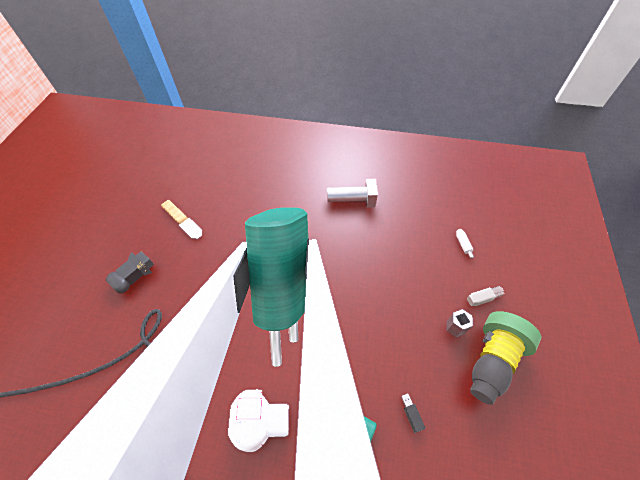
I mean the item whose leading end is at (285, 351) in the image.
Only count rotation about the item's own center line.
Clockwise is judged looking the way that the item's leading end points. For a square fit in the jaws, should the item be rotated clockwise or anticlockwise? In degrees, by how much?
Anticlockwise, 18 degrees
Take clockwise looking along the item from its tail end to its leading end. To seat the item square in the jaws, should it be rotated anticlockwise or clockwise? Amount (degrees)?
Anticlockwise, 18 degrees
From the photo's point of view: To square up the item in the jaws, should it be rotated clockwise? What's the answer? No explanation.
No
